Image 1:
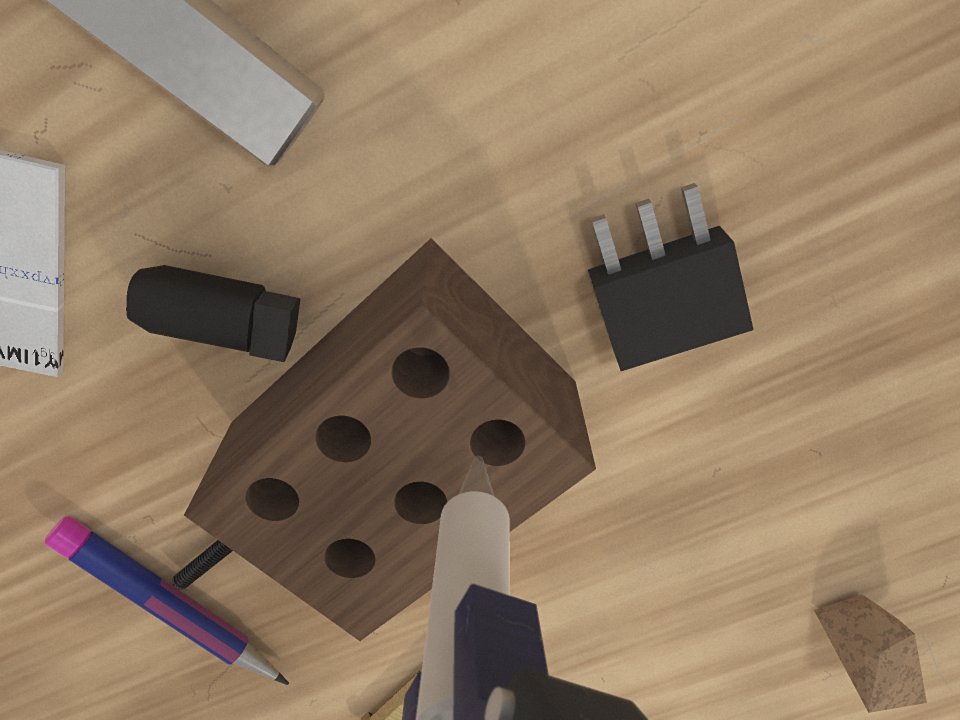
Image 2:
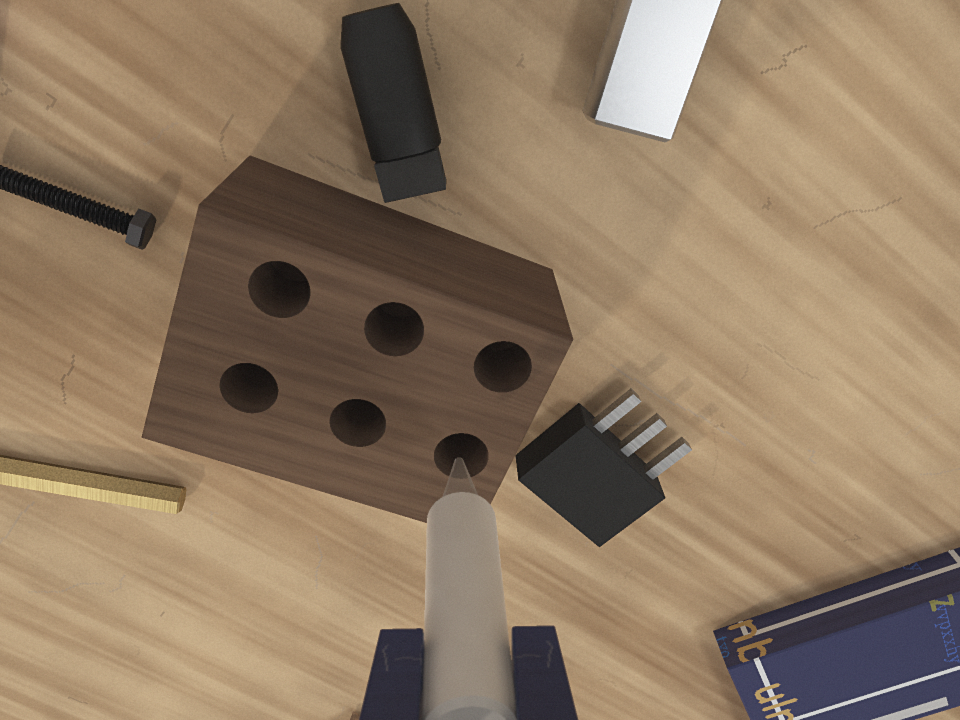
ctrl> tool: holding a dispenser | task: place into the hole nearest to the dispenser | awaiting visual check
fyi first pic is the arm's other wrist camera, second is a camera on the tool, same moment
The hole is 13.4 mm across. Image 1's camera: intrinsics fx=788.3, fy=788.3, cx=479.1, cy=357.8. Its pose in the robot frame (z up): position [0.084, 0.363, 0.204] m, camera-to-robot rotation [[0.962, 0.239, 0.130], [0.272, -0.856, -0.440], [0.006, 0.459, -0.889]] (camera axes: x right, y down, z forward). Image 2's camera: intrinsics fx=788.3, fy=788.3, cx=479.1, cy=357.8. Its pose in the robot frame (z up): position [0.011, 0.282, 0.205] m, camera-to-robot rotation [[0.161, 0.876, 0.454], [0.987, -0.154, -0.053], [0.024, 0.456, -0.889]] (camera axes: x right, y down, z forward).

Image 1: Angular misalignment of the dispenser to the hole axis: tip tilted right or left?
Right

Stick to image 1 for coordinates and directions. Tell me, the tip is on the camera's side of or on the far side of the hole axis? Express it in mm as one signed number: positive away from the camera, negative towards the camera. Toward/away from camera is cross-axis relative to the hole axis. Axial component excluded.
-1.8

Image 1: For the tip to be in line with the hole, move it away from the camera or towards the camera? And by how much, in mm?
1.8 mm away

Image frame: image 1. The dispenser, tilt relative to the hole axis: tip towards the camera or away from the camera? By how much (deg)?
2° away

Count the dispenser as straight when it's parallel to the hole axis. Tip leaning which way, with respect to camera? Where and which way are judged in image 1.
Away from the camera.
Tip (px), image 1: (478, 459)
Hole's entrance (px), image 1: (497, 443)
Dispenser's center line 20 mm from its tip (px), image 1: (475, 511)
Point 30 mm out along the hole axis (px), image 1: (501, 523)
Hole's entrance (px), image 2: (461, 456)
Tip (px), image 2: (458, 461)
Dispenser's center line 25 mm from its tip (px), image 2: (461, 527)
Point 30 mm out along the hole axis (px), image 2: (461, 537)
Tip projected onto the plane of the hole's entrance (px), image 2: (458, 439)
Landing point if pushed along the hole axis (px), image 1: (478, 437)
